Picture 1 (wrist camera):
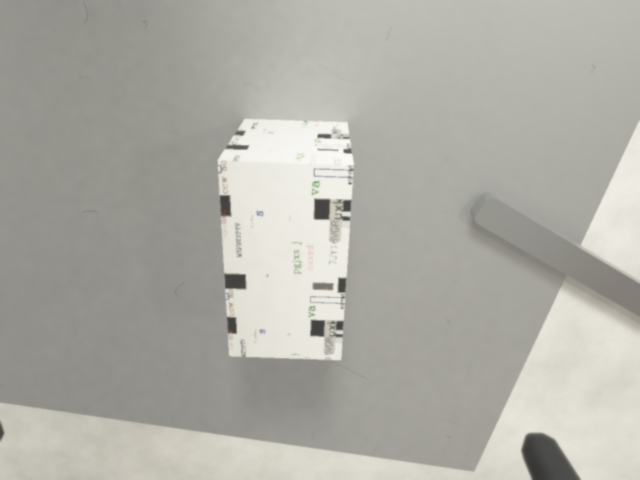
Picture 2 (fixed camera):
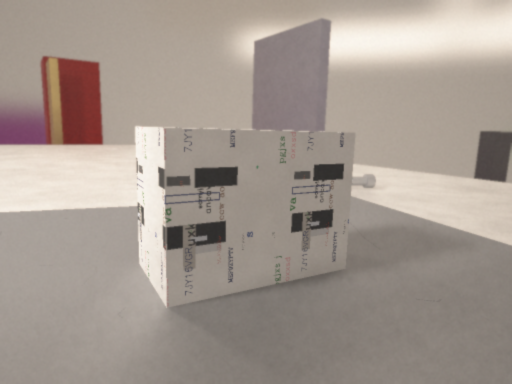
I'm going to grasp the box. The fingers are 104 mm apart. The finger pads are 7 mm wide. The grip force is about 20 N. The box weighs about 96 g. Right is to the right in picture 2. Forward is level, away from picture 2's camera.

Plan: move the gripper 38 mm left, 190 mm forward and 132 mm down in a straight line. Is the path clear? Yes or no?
Yes
